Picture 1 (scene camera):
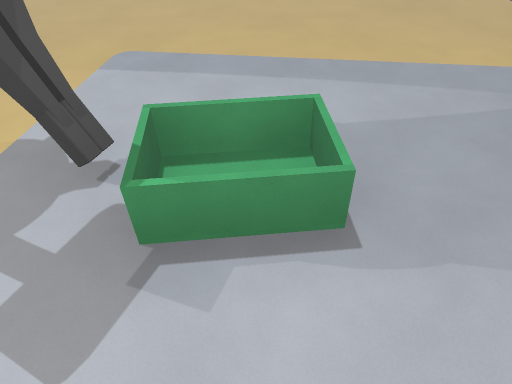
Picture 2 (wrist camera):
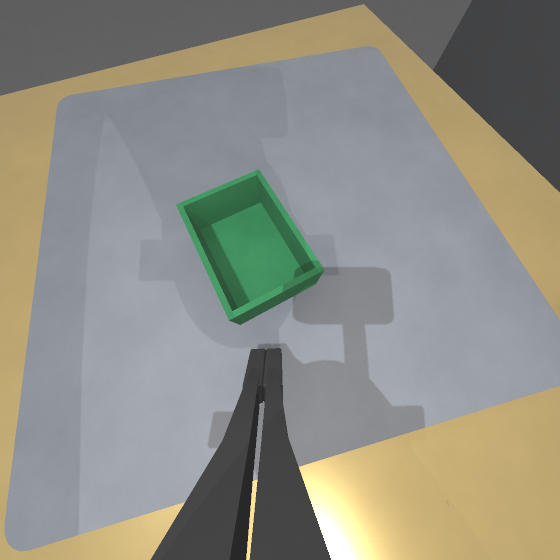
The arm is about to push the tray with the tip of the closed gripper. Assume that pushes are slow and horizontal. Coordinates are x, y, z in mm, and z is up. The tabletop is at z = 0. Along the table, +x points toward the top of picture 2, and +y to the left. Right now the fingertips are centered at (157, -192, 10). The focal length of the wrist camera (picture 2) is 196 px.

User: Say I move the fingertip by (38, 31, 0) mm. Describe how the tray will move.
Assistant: It slides, and turns clockwise by about 20° (seen from above).

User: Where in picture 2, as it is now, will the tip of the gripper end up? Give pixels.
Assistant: (223, 298)

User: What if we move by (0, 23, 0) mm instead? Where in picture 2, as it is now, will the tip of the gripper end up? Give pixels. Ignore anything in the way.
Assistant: (231, 356)

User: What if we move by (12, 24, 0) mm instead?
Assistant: (231, 337)

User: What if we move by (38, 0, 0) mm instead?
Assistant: (267, 299)

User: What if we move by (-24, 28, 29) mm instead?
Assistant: (202, 415)
